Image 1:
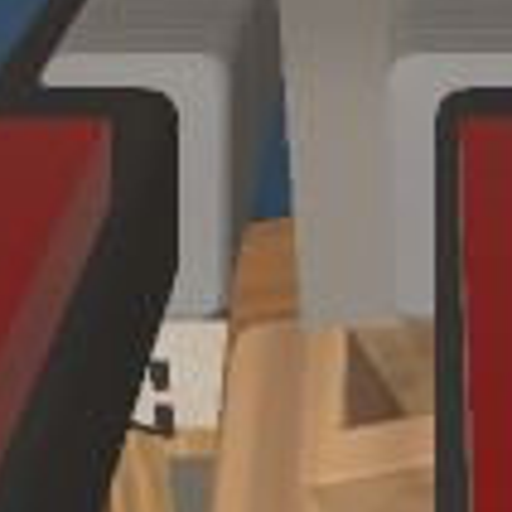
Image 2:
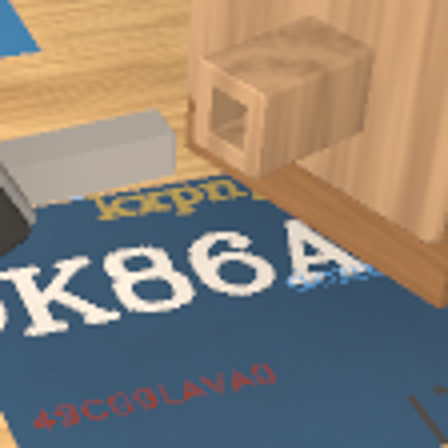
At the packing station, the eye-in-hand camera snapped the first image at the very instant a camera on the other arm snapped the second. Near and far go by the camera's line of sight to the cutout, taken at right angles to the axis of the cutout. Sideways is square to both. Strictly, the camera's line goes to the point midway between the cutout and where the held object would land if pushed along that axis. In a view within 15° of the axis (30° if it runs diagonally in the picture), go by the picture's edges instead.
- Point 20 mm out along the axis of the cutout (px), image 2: (133, 160)
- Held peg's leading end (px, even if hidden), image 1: (354, 283)
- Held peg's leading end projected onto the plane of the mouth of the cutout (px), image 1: (403, 360)
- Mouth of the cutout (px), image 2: (226, 120)
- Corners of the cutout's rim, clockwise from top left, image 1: (347, 322), (438, 304), (439, 408), (343, 426)
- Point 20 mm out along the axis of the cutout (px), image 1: (306, 230)

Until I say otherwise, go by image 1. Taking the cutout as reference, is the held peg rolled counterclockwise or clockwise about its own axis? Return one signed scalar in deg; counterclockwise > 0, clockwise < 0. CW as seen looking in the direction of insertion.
-0.3
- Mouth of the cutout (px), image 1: (391, 364)
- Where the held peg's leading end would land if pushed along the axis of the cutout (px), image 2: (222, 118)
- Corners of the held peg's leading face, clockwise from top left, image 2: (159, 112), (176, 133), (175, 170), (159, 148)

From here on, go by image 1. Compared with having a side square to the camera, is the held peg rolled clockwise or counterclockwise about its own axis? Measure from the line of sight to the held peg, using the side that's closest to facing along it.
Clockwise
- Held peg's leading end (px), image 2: (167, 141)
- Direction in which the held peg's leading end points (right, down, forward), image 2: [0.93, -0.25, 0.26]

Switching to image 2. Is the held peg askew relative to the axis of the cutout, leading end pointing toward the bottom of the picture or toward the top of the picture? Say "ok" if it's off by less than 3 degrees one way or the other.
Down

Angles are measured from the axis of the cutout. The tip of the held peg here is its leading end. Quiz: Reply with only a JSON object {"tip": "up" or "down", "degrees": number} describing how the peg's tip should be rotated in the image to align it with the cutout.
{"tip": "up", "degrees": 10.1}
